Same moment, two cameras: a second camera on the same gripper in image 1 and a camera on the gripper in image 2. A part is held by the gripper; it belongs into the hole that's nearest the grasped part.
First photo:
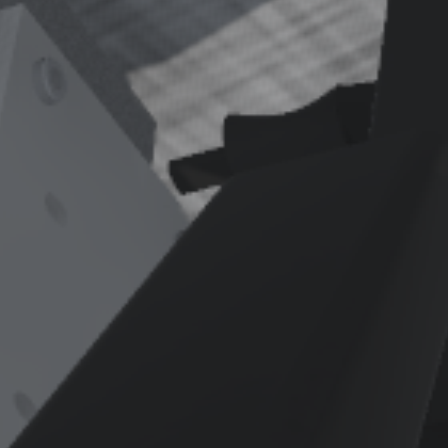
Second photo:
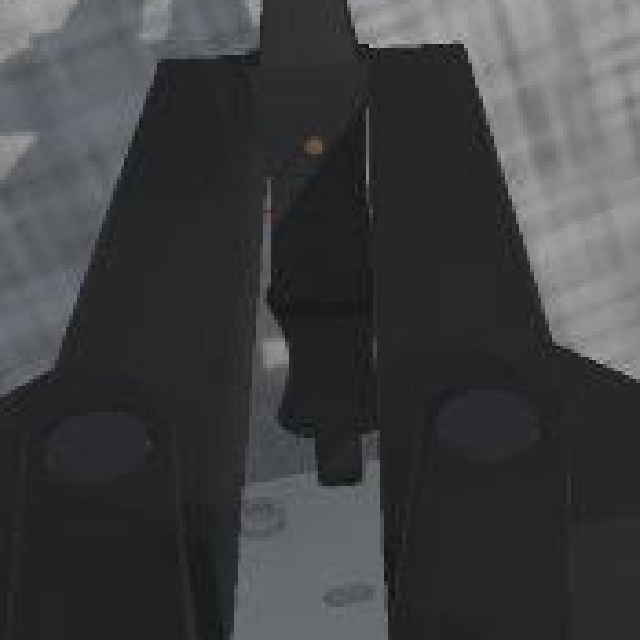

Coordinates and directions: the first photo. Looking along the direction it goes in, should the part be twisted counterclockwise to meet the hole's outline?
Yes.
